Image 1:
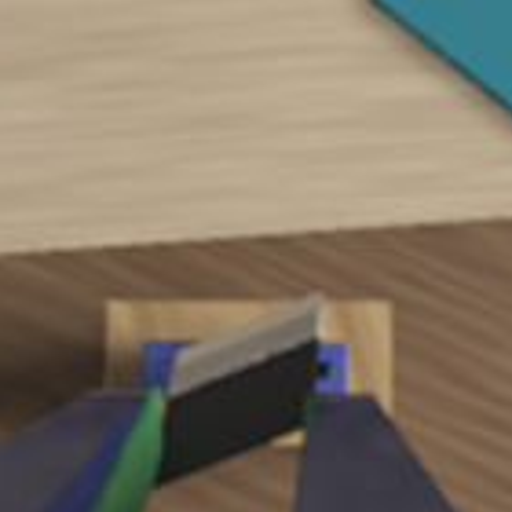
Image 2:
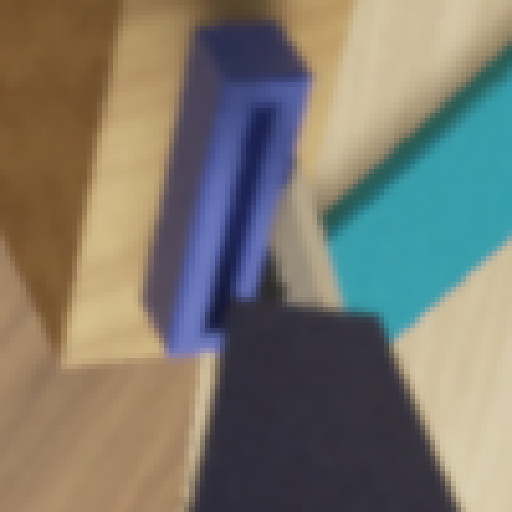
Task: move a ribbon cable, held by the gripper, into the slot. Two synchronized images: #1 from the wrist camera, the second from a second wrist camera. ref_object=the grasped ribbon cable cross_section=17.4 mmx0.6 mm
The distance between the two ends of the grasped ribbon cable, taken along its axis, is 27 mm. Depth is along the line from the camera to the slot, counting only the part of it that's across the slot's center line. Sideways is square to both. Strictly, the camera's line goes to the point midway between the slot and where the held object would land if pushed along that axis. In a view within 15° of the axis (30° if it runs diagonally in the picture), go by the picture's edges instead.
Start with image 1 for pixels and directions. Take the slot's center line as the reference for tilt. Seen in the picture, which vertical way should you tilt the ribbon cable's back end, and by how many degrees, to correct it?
Up, 31°

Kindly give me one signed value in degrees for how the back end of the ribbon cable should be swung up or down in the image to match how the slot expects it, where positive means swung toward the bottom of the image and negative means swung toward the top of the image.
-31°

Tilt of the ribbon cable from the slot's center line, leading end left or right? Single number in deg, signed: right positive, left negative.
+1

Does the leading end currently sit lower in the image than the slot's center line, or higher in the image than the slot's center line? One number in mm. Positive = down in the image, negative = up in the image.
-4.8

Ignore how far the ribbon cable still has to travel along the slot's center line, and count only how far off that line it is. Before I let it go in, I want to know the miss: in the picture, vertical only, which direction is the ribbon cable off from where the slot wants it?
Up

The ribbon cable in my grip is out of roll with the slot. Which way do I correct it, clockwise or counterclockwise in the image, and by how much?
Clockwise, by 25°.

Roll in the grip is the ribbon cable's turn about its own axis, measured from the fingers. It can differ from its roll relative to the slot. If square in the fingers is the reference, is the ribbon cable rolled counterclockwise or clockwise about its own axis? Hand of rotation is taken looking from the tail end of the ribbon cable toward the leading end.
counterclockwise

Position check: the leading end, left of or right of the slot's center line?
right

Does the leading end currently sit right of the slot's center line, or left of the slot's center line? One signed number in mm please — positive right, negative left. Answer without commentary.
+1.0

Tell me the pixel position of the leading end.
(251, 323)

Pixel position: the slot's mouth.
(244, 369)

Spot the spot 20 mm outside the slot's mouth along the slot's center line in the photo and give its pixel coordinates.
(229, 359)

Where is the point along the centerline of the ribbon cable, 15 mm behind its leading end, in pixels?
(239, 391)

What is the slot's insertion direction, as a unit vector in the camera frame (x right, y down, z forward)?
[-0.01, 0.23, 0.97]

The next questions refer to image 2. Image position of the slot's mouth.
(240, 223)

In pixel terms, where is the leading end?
(327, 267)

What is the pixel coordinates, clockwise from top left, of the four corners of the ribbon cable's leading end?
(291, 158), (300, 156), (360, 370), (352, 371)

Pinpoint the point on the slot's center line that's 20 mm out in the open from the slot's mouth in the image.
(358, 427)

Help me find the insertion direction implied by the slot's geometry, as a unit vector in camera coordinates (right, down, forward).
[-0.36, -0.65, 0.68]

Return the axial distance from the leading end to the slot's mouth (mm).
4.1

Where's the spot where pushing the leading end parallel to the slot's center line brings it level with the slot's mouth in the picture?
(303, 228)

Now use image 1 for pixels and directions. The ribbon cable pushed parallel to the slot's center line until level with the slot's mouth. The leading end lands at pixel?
(253, 326)
